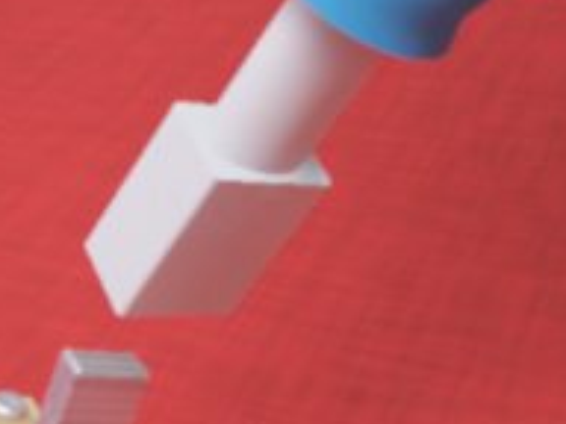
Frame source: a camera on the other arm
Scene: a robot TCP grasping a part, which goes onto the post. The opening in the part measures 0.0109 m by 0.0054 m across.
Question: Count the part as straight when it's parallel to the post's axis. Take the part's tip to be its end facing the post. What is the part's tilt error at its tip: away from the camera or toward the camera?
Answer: The tip is off by 16° away from the camera.

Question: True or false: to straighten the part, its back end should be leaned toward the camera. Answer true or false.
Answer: false

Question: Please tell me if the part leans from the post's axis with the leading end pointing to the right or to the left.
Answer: left

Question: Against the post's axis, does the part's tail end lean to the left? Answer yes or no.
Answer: no

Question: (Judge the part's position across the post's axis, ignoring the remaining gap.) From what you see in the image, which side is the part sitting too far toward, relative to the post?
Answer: The right

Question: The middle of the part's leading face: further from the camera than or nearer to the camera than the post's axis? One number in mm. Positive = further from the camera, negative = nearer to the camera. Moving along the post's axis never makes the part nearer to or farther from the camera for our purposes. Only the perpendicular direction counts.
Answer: -0.3

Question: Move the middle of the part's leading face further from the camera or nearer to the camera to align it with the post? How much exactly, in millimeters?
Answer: 0.3 mm further

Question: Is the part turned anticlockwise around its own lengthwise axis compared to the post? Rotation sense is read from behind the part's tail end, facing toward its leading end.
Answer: yes

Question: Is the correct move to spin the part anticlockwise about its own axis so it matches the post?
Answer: no

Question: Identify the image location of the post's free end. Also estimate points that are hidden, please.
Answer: [107, 360]

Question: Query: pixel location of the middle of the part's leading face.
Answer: [158, 279]

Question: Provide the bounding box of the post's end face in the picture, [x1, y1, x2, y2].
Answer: [64, 348, 150, 372]

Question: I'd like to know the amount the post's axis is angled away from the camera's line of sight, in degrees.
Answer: 63

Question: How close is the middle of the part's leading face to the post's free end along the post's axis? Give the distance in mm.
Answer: 12.8 mm

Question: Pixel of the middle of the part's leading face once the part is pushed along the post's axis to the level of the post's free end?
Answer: [125, 368]

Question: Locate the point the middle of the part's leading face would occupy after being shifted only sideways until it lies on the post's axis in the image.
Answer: [139, 272]

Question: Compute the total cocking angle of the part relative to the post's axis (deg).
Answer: 20

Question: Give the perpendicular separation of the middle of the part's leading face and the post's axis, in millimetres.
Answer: 2.4
